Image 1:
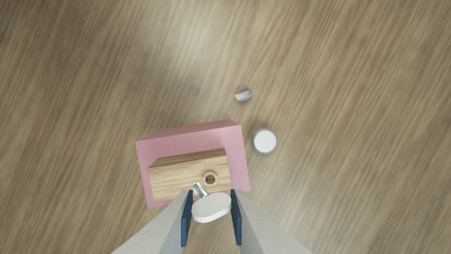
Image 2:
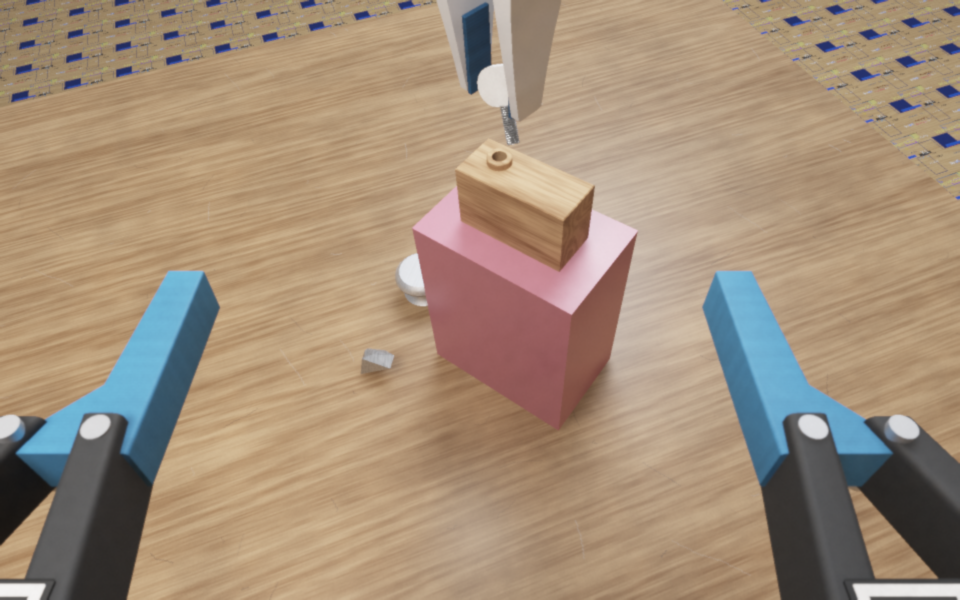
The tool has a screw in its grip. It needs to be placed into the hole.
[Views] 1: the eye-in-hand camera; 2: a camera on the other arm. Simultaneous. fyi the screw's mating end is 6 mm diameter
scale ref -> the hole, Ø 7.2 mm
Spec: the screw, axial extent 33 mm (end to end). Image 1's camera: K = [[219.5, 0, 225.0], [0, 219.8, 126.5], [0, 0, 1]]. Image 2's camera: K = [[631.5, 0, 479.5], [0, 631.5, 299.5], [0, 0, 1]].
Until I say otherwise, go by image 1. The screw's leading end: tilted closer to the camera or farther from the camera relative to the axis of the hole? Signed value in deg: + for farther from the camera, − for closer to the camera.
-8
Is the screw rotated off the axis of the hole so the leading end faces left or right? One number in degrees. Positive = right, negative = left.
-25
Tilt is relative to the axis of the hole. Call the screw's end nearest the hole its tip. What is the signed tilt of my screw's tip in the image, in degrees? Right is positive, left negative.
-25°
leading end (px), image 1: (196, 185)
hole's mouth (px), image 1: (210, 179)
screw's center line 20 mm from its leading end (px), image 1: (208, 202)
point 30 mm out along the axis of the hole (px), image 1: (209, 196)
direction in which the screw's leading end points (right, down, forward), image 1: [-0.46, -0.25, 0.85]
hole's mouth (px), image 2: (499, 156)
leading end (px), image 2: (513, 143)
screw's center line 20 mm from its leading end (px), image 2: (504, 96)
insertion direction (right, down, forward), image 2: [0.05, 0.59, 0.80]
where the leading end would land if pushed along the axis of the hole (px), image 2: (513, 165)
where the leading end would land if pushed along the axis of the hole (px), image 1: (197, 179)
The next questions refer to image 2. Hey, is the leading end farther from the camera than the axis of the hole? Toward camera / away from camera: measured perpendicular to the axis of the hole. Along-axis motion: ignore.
no
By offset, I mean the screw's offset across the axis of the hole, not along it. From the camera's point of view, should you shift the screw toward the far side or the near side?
The far side
